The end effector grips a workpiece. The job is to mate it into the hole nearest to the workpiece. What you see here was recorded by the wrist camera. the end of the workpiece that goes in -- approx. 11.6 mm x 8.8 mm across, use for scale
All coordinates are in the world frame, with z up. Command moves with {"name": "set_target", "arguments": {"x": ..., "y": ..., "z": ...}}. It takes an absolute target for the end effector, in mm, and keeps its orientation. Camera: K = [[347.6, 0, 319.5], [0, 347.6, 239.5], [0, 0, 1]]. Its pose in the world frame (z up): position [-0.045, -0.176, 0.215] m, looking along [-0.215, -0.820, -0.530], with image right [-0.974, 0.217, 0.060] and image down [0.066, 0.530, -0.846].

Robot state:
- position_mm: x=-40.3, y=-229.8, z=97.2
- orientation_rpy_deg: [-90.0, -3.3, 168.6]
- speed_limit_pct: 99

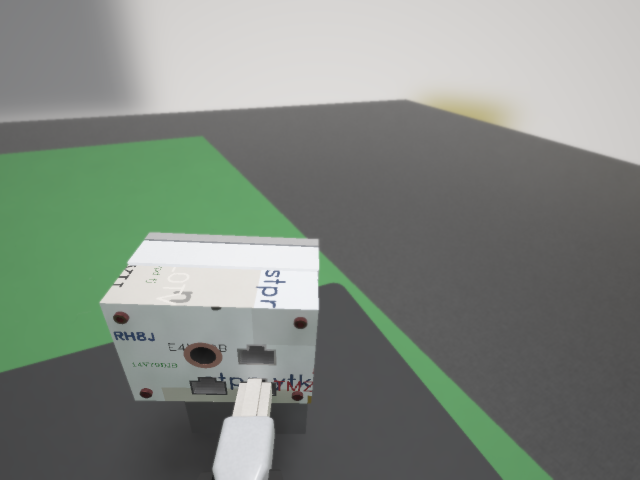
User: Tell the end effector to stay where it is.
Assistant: {"name": "set_target", "arguments": {"x": -40.3, "y": -229.8, "z": 97.2}}

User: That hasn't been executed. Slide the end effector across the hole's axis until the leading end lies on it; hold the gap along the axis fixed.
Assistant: {"name": "set_target", "arguments": {"x": -41.1, "y": -229.6, "z": 96.2}}
